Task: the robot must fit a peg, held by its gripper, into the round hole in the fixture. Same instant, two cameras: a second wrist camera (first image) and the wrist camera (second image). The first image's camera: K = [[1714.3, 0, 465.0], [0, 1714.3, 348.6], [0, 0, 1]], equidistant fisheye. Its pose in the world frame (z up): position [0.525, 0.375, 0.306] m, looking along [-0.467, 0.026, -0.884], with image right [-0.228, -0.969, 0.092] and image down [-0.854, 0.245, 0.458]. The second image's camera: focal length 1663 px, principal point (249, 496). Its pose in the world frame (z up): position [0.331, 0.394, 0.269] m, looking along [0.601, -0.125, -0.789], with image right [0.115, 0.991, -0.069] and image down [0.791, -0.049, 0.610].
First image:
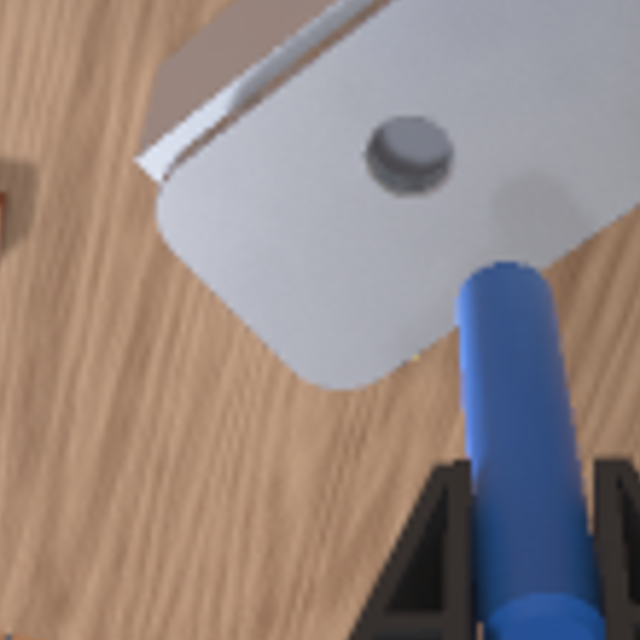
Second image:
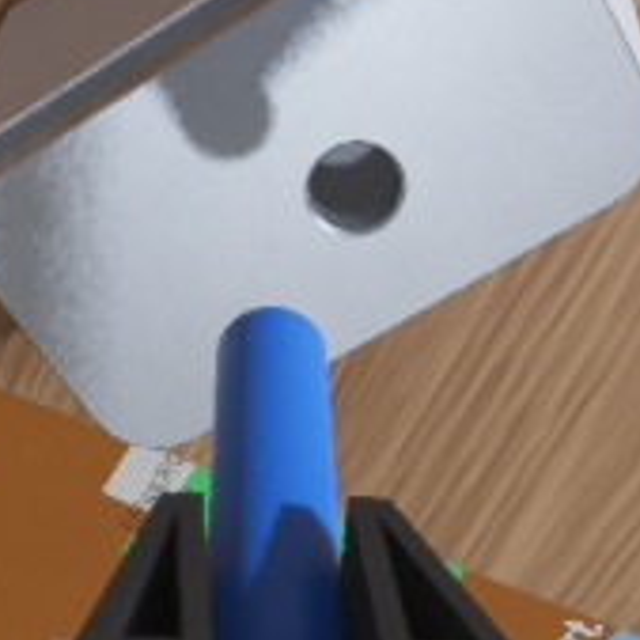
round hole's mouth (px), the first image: (411, 157)
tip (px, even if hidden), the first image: (504, 298)
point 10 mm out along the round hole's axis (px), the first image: (408, 188)
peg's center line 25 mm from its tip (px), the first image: (517, 410)
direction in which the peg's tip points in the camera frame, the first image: [-0.04, -0.53, 0.85]
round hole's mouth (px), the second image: (355, 189)
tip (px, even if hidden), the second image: (271, 349)
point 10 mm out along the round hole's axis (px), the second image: (363, 221)
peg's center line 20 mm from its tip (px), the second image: (272, 445)
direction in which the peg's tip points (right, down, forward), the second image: [0.01, -0.56, 0.83]
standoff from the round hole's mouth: 44 mm
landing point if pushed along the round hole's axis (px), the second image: (253, 191)
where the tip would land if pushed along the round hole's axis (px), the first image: (502, 148)

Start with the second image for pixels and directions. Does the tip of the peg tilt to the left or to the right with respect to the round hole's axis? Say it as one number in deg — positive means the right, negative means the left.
3

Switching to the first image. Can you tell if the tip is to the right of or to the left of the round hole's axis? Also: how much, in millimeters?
13 mm right
